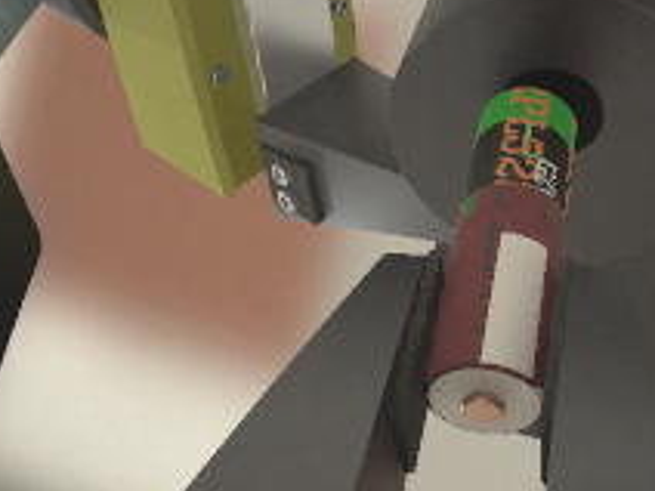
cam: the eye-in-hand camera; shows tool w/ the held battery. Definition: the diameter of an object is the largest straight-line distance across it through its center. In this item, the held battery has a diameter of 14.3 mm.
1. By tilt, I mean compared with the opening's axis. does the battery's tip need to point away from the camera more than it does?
yes
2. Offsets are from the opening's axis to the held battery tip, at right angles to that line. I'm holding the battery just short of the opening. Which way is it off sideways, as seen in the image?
Left.
